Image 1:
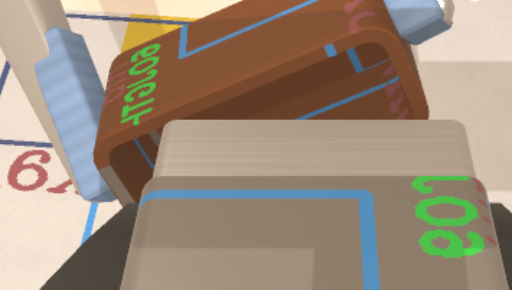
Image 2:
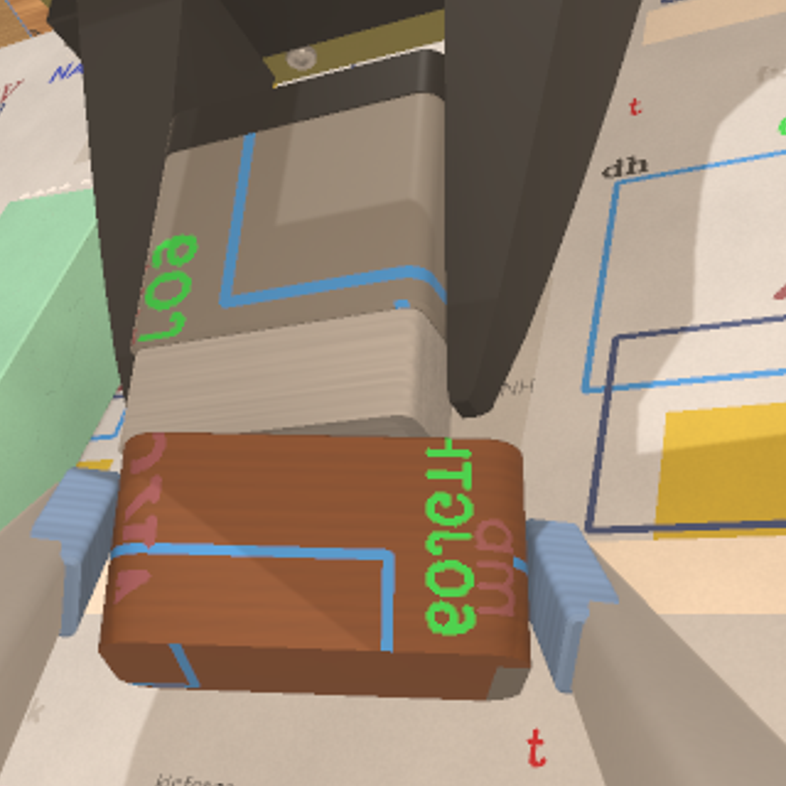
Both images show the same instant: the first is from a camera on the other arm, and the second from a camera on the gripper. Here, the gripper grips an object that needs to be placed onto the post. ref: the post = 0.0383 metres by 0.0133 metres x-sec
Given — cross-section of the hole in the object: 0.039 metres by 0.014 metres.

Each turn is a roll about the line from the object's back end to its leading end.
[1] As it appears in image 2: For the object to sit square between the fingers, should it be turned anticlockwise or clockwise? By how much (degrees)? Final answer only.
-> 7° clockwise
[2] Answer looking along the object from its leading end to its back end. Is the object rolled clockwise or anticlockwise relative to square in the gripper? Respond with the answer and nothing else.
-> clockwise
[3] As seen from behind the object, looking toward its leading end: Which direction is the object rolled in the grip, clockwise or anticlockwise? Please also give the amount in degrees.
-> 7° anticlockwise
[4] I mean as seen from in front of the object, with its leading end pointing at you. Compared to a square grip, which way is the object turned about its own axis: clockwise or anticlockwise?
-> clockwise
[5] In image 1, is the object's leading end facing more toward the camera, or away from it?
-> toward
